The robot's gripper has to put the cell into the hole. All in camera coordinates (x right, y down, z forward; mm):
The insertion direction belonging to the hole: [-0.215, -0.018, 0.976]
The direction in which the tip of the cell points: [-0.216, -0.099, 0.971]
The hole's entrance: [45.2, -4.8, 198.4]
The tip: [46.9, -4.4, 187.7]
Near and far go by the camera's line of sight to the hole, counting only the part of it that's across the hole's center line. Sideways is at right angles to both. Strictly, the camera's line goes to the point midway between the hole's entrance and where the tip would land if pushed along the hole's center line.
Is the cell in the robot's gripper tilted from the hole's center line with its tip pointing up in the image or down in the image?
up
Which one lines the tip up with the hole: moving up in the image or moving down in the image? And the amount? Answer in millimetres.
0 mm
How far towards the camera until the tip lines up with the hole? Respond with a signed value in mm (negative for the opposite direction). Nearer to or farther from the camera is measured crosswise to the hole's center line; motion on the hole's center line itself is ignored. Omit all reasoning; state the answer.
-1
